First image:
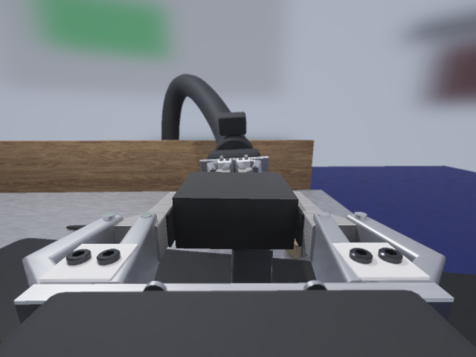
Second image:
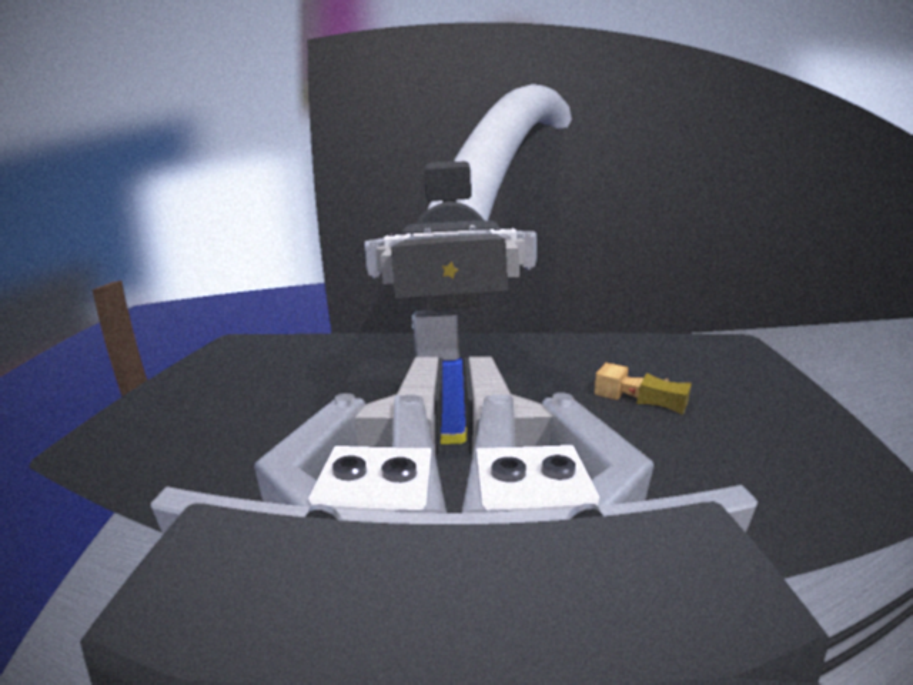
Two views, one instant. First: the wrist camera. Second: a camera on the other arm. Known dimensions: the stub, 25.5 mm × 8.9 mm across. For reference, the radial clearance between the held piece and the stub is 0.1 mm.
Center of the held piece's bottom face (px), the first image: (234, 243)
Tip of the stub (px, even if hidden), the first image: (252, 244)
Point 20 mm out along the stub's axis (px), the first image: (252, 214)
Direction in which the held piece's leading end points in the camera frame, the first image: [-0.02, 0.95, 0.30]
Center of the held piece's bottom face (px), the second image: (453, 305)
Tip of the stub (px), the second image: (434, 311)
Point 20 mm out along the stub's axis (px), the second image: (432, 276)
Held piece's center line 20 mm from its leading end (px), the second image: (450, 271)
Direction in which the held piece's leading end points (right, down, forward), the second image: [0.07, 0.95, 0.31]
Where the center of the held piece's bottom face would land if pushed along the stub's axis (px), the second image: (453, 309)
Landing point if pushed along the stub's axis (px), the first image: (234, 246)
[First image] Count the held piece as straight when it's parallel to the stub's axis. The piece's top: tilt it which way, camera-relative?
Away from the camera.
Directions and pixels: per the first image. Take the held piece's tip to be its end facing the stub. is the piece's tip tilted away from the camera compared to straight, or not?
yes
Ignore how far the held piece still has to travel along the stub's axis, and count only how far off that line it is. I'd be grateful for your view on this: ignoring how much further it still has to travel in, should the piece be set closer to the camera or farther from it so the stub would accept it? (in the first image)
farther
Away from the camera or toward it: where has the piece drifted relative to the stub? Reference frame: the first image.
Toward it
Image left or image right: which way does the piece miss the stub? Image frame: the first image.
Image left
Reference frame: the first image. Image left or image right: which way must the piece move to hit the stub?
Image right
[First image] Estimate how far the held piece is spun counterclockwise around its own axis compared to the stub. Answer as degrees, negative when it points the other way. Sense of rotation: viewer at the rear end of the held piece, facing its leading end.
0
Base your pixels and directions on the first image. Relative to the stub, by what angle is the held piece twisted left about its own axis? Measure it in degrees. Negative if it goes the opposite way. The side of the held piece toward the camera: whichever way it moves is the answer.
0
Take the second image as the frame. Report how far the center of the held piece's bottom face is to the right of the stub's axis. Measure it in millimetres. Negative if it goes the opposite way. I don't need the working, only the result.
+10.9
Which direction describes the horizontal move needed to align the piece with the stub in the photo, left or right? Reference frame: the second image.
Left
